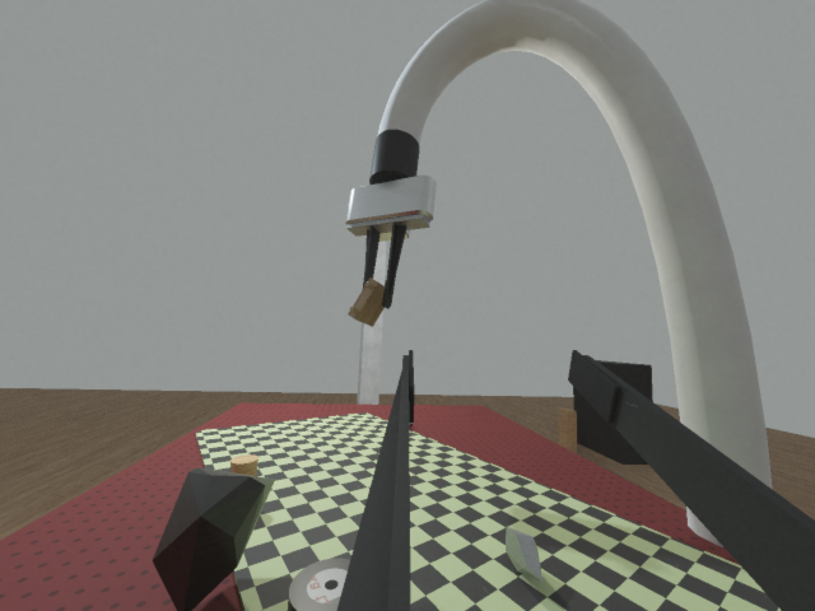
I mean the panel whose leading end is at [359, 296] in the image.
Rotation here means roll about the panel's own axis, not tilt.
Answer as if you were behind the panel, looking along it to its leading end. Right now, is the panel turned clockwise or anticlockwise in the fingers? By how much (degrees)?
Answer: anticlockwise, 28°
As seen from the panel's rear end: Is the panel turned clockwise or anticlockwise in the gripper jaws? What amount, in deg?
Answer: anticlockwise, 28°
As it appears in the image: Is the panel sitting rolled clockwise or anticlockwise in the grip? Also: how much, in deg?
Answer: clockwise, 28°
